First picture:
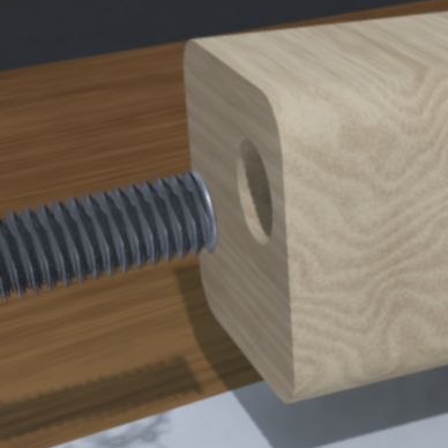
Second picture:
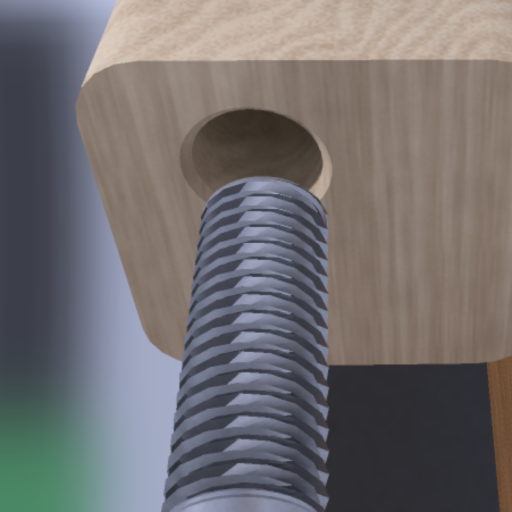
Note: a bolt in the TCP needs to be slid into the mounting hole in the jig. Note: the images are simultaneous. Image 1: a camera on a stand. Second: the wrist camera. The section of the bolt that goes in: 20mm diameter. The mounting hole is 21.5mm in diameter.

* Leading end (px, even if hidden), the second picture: [265, 219]

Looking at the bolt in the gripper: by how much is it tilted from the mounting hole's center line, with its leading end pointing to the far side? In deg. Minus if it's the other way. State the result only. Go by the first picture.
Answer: -1

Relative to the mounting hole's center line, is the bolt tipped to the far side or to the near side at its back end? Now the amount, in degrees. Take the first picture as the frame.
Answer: Far side, 1°
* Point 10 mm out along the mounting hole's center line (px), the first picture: [211, 199]
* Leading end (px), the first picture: [204, 209]
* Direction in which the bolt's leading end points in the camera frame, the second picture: [-0.09, -0.69, 0.72]
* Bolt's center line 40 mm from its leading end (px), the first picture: [24, 251]
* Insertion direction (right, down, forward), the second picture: [-0.03, -0.69, 0.73]
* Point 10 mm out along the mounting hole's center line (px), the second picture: [248, 208]

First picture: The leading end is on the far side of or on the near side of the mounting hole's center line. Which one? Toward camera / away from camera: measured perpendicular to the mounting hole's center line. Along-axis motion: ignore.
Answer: Far side

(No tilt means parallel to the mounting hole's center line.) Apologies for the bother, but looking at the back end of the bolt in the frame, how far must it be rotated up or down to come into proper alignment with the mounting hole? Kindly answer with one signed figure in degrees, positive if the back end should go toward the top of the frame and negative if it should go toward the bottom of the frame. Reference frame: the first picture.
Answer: +3°
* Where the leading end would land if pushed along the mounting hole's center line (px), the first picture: [253, 201]
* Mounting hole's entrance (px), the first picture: [254, 192]

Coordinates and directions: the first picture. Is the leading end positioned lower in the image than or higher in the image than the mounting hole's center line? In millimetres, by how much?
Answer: Lower, 2 mm

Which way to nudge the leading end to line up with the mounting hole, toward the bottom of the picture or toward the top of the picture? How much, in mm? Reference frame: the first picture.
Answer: Up, 2 mm
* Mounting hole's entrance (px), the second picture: [256, 167]
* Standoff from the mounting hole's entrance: 12 mm
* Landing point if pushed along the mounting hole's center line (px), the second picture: [273, 171]

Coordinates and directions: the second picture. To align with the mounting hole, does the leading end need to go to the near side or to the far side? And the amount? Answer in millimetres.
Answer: 0 mm

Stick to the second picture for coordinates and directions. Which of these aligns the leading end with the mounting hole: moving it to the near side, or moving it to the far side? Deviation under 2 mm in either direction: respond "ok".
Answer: ok
